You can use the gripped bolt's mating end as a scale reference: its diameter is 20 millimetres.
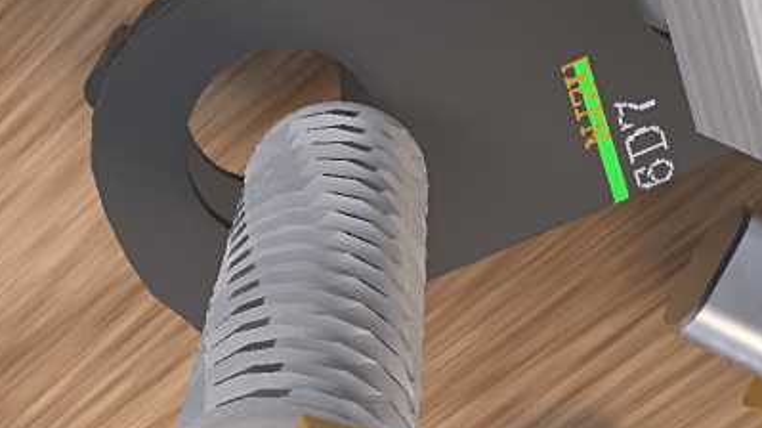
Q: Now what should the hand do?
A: Tilt the gripped bolt's tail end 9.3 degrees to the right and 18.1 degrees toward the top of the picture, pivoting on its tip. Move the gripped bolt 5.8 mm to the left and 2.9 mm toward the top of the picture. Then push it straight in.
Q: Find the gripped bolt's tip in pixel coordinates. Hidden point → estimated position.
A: (336, 181)
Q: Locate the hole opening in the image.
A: (281, 148)
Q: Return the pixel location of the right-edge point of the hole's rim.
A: (379, 149)
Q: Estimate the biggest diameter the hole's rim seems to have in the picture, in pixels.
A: 202
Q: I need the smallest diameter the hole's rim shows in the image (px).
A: 190
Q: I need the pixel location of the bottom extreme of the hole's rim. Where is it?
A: (275, 243)
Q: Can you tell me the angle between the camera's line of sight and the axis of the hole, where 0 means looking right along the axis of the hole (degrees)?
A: 11.4
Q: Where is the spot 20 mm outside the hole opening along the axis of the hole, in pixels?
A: (297, 187)
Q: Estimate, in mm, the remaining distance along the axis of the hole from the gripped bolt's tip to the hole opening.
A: Unclear when looking along the axis: about 0 to 10 mm. A side view would help.
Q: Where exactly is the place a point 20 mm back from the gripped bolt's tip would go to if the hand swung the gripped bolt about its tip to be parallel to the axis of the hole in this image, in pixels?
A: (360, 226)
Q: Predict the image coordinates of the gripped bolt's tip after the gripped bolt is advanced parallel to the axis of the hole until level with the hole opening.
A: (332, 175)
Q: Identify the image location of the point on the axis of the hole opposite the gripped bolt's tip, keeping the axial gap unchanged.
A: (284, 154)
